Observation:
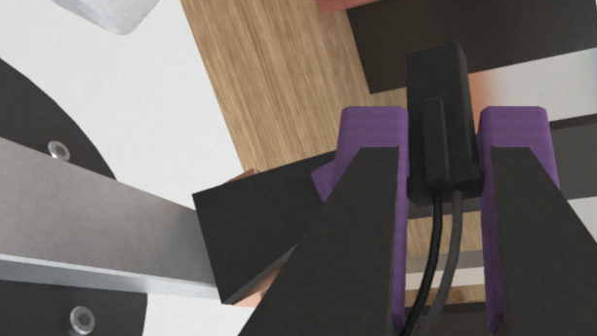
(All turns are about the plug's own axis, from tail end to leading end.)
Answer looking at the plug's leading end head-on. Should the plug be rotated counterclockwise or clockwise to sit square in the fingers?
Counterclockwise
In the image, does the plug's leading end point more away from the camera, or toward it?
Away
